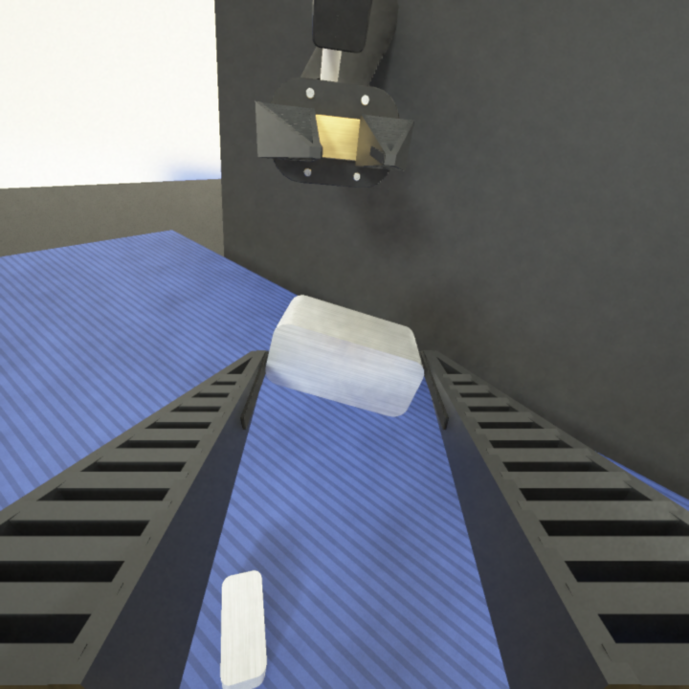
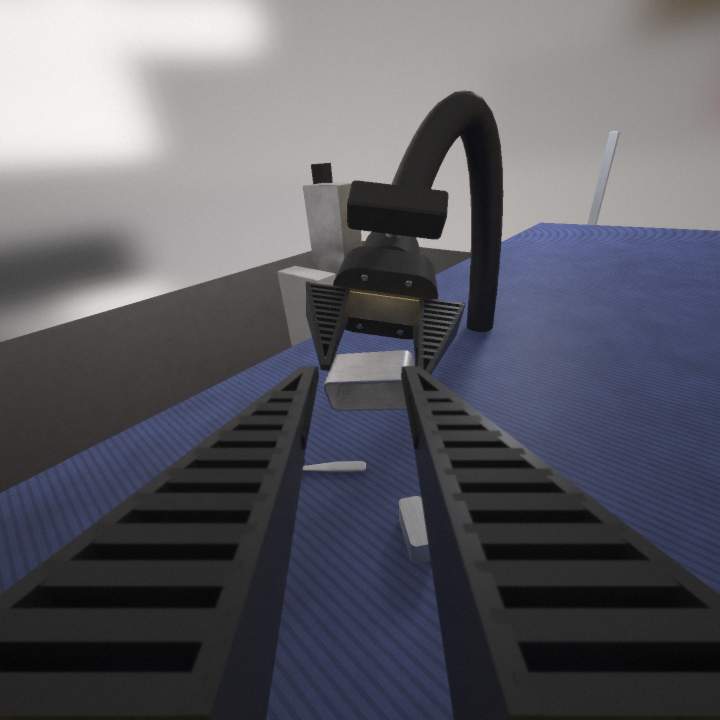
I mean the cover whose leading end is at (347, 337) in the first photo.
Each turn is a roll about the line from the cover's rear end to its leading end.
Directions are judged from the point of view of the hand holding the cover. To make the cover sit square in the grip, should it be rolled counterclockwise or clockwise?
Counterclockwise
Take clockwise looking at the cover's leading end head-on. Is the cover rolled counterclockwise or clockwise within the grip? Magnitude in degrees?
Counterclockwise, 17°
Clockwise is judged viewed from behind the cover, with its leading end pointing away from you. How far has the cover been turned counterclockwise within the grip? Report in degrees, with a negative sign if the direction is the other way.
-17
